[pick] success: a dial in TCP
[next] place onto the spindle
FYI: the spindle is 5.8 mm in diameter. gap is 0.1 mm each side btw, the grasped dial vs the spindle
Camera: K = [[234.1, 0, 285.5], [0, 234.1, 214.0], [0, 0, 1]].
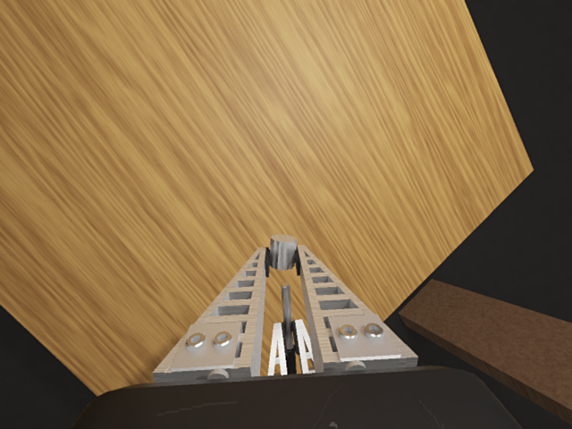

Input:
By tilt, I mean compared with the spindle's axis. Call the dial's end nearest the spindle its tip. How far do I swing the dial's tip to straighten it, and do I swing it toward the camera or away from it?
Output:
6°, away from the camera
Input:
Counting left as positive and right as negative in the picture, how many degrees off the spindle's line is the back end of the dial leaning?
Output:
-8°
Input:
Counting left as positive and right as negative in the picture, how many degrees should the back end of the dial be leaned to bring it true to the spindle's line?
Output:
8°
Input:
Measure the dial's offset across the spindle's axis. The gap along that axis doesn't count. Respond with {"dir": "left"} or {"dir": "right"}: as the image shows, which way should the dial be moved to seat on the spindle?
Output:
{"dir": "right"}
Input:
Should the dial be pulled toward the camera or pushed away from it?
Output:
pulled
